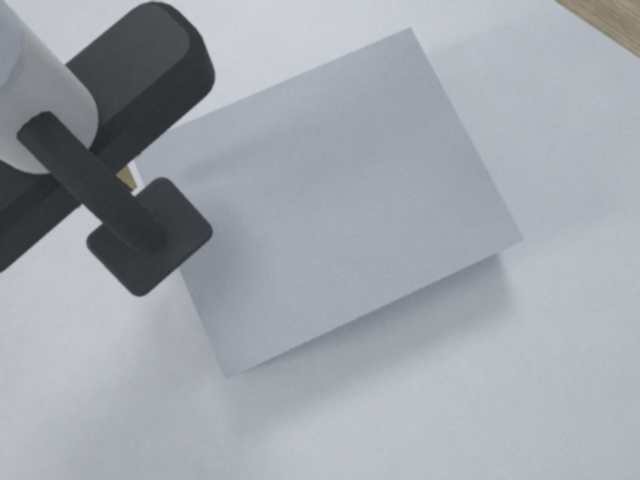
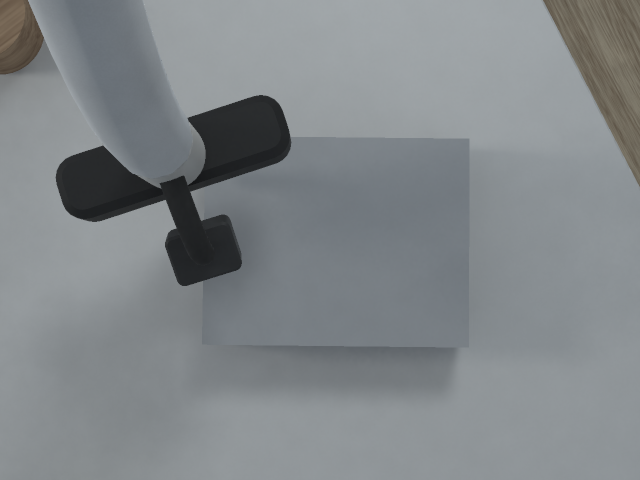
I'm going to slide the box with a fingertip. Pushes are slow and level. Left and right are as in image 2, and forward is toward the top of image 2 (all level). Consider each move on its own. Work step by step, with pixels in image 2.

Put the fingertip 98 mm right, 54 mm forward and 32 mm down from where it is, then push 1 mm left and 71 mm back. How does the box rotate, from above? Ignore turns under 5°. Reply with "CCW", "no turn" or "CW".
Center of mass: (335, 242)
Path: (337, 104) to (336, 203)
The line of the push goes through the center of mass.
That leaves almost no lever to turn it.
Answer: no turn

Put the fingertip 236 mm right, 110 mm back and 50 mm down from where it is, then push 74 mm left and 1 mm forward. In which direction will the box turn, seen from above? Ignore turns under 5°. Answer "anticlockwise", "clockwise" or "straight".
Center of mass: (335, 242)
Path: (529, 335) to (427, 334)
Looking along the push, its line passes 65 mm left of the center of mass.
Pushing on the left turns it clockwise.
Answer: clockwise

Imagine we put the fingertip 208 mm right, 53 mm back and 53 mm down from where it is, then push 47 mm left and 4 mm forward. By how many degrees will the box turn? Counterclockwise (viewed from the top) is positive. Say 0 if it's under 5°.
Center of mass: (335, 242)
Path: (489, 255) to (425, 250)
Looking along the push, its line passes 1 mm right of the center of mass.
That leaves almost no lever to turn it.
Answer: 0

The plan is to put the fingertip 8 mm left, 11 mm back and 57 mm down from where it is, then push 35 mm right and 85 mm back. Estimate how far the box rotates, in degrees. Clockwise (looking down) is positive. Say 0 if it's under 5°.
Center of mass: (335, 242)
Path: (192, 199) to (240, 315)
Looking along the push, its line passes 84 mm right of the center of mass.
Pushing on the right turns it counterclockwise.
Answer: -17

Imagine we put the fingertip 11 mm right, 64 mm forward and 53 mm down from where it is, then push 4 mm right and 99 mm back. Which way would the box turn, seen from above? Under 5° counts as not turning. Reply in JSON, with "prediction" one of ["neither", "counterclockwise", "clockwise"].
Center of mass: (335, 242)
Path: (218, 97) to (223, 232)
Looking along the push, its line passes 81 mm right of the center of mass.
Pushing on the right turns it counterclockwise.
Answer: {"prediction": "counterclockwise"}

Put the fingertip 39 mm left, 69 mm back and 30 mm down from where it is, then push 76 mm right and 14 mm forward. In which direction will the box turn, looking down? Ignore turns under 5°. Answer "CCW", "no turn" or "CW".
Center of mass: (335, 242)
Path: (142, 278) to (250, 257)
The line of the push goes through the center of mass.
That leaves almost no lever to turn it.
Answer: no turn
